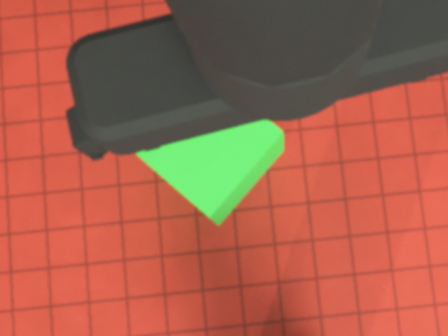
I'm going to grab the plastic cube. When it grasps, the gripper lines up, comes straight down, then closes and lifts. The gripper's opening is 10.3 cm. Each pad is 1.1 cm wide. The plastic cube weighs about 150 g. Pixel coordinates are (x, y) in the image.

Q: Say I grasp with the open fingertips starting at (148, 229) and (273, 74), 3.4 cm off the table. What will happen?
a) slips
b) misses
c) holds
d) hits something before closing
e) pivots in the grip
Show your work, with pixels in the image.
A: Way in: clear.
The fingers overlap it by 2.1 cm from their tips.
Width at the pads: 5.5 cm
Once gripped, the pads press on it head-on.
Weight: about 150 g
Center of mass: (209, 147), 0.3 cm horizontally from the middle of where it's gripped
The pads can hold that.
Answer: c
